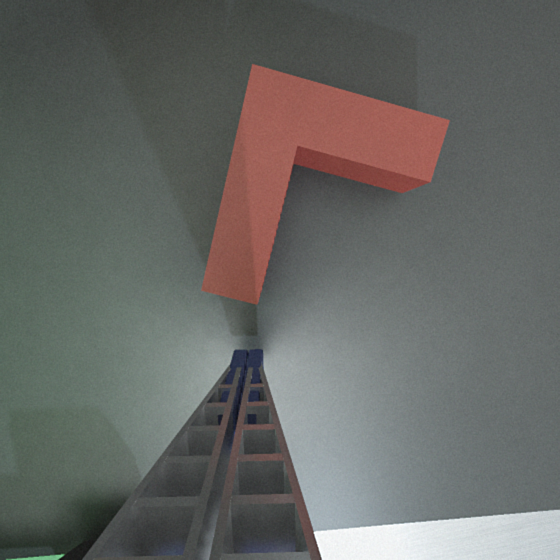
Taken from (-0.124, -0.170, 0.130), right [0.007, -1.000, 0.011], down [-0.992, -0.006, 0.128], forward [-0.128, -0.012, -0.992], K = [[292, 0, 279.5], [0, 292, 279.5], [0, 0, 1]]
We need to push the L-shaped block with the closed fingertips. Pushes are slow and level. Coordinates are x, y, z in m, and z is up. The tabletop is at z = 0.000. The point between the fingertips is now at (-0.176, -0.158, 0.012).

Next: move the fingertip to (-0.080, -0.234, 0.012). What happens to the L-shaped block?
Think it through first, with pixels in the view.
The push goes from (249, 364) to (444, 128).
In the view, it goes mostly up.
The center of mass is at (297, 176).
The push's line passes right of the center of mass.
Pushing up, right of the center of mass, turns it counterclockwise.
Answer: It slides, and turns counterclockwise by about 25° (seen from above).
